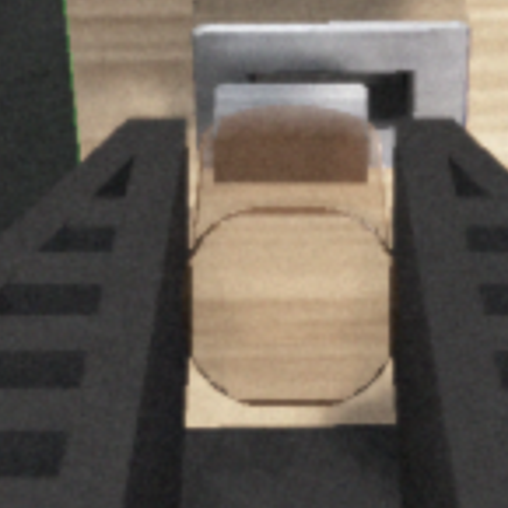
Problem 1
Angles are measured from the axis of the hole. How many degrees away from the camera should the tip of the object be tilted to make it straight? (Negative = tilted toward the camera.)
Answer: -6.8°
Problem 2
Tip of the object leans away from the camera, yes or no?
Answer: Yes
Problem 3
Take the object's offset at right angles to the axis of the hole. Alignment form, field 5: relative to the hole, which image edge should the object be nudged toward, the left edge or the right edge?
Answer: Right edge
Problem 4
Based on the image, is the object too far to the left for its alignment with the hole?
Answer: Yes
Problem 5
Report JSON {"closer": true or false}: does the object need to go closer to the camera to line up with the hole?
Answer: {"closer": false}
